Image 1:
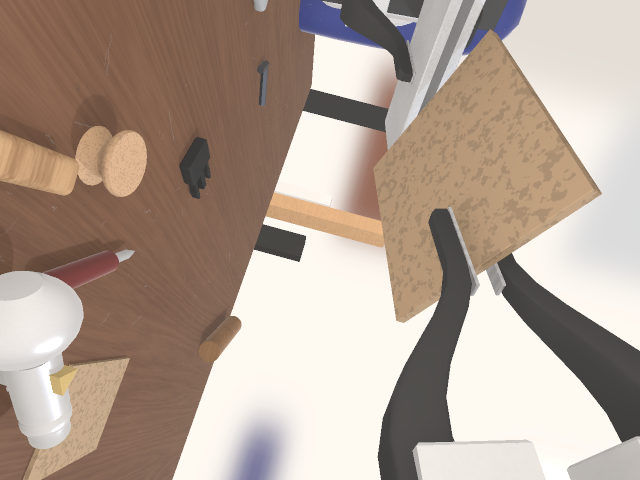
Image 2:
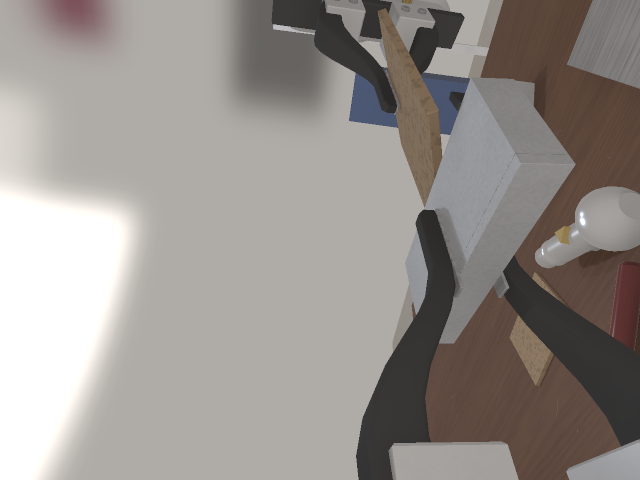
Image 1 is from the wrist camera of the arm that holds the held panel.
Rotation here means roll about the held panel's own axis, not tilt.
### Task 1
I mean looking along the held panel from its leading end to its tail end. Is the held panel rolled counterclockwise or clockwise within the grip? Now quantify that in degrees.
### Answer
Counterclockwise, 27°

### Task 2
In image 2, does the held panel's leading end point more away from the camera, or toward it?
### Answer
Toward

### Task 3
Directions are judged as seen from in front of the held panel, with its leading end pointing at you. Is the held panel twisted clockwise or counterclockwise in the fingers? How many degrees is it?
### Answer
Counterclockwise, 27°

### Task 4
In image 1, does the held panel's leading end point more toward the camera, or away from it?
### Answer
Away
